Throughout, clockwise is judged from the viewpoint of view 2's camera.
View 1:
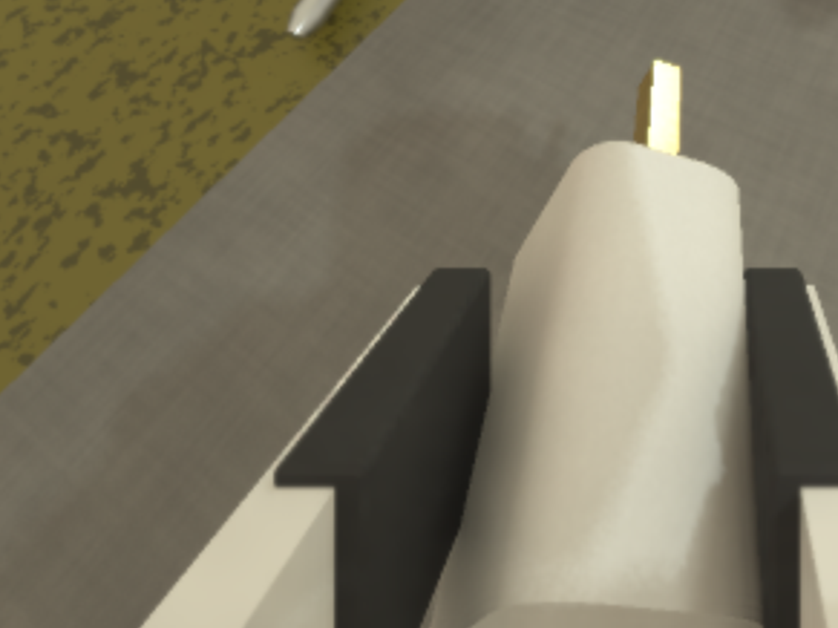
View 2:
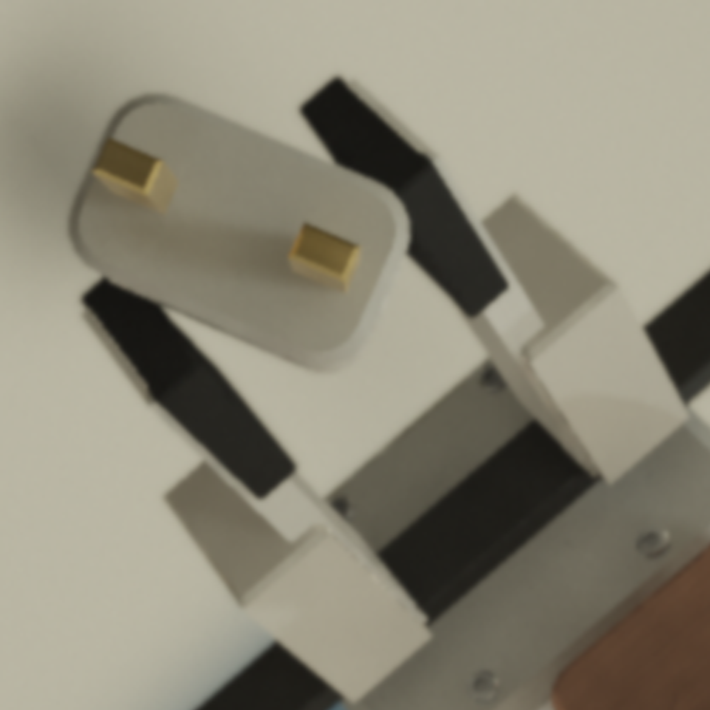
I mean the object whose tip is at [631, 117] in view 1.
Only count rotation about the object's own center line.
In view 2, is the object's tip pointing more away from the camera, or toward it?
toward
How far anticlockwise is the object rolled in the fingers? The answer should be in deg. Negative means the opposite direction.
25
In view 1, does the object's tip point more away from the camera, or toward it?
away
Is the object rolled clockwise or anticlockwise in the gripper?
anticlockwise
